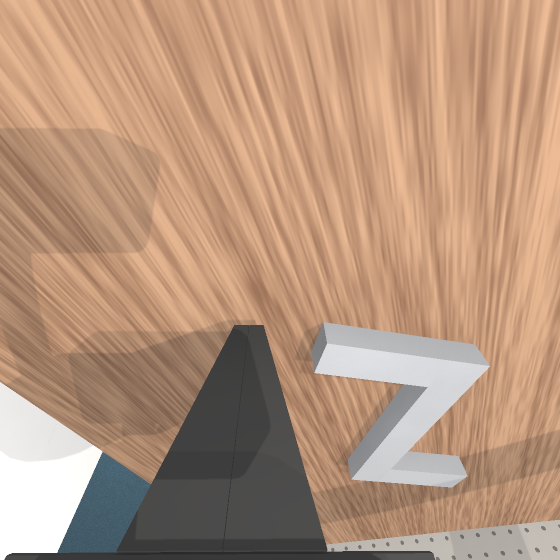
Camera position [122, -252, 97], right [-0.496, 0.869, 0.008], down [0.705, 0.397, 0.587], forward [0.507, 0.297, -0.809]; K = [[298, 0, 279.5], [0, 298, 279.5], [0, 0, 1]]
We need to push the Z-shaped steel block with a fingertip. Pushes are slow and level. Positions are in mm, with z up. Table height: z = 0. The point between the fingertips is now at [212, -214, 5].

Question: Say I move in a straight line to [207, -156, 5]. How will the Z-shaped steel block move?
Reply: It slides, and turns clockwise by about 10° (seen from above).

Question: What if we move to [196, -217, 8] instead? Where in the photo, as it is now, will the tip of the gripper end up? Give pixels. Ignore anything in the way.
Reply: [261, 313]
